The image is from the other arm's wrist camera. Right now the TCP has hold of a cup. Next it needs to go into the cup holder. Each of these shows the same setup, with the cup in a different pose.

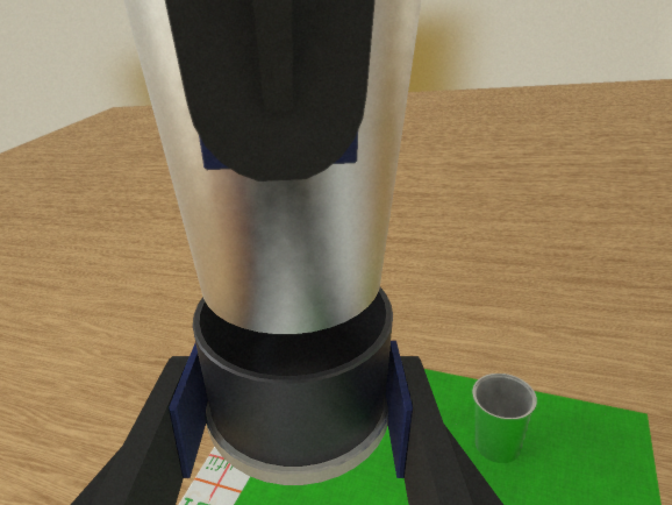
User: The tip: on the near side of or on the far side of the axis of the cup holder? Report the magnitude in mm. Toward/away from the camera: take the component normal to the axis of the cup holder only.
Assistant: 0.0 mm
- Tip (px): [291, 275]
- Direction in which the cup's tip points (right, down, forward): [0.01, 0.83, 0.56]

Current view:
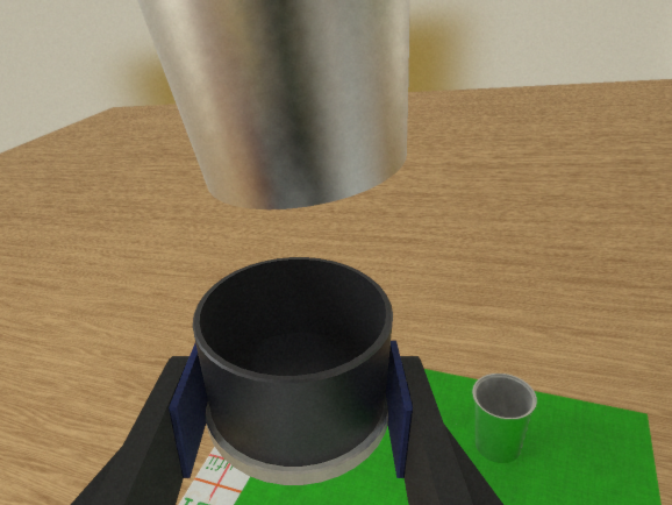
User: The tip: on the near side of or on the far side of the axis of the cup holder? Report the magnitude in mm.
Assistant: Far side, 2.5 mm
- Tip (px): [305, 162]
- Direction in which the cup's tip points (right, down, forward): [0.15, 0.81, 0.57]
